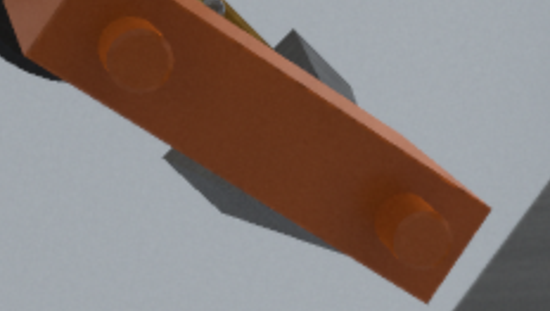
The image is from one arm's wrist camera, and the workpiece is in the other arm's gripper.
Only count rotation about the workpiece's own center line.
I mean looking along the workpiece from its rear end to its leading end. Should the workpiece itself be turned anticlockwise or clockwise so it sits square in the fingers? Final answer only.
anticlockwise
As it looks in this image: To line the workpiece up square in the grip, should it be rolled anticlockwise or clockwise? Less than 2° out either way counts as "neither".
clockwise
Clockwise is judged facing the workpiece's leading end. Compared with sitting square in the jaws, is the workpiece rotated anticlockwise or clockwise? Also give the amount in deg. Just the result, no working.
11° anticlockwise
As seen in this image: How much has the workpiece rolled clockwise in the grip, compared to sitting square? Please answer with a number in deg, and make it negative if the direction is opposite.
-11
